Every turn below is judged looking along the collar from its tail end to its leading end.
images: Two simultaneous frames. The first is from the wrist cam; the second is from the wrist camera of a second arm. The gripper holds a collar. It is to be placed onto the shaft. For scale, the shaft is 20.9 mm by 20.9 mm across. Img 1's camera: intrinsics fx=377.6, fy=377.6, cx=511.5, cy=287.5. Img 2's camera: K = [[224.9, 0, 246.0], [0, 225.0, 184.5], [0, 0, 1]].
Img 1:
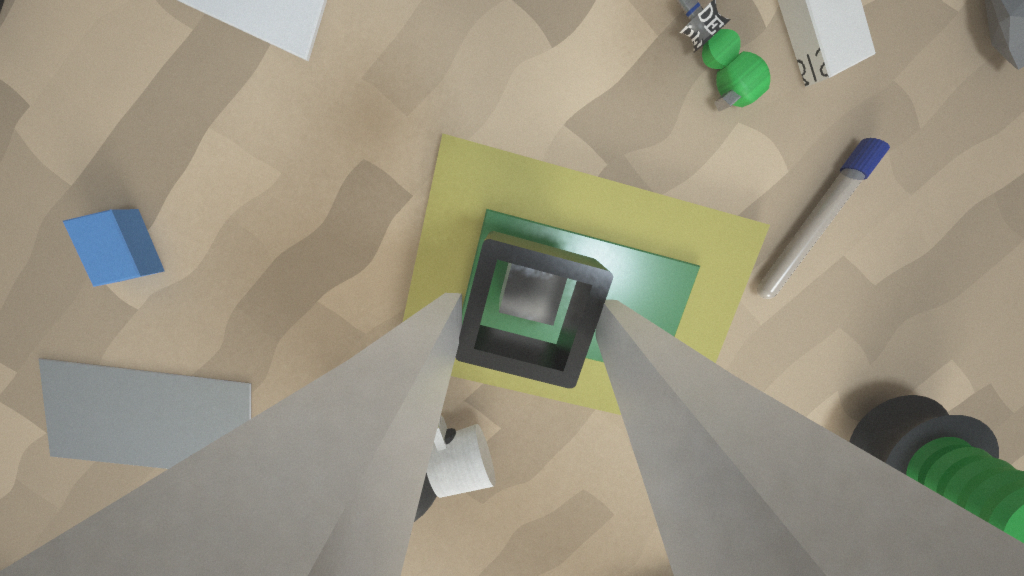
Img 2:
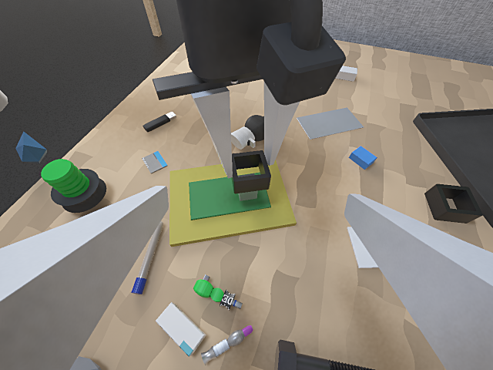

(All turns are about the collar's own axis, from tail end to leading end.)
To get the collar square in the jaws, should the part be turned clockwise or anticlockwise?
anticlockwise
